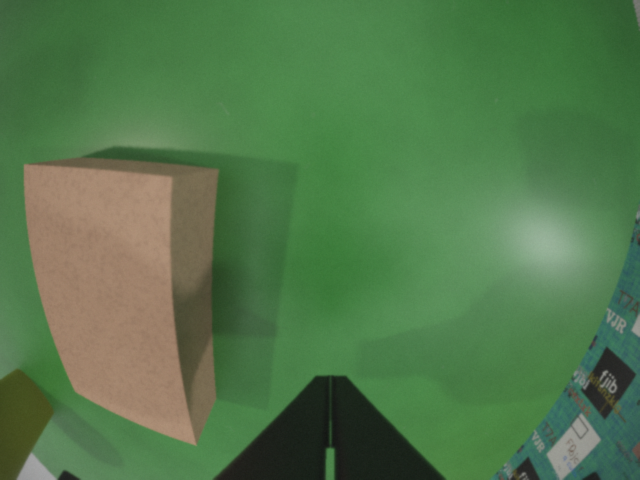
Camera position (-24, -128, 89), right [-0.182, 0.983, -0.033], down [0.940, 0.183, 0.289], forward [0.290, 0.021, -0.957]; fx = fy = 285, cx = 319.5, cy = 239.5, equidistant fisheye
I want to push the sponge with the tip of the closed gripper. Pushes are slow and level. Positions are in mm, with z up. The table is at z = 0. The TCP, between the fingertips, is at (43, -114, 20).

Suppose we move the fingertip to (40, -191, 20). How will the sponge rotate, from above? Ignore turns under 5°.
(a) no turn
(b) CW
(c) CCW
a

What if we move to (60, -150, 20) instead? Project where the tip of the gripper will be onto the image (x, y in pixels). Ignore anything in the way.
(224, 390)
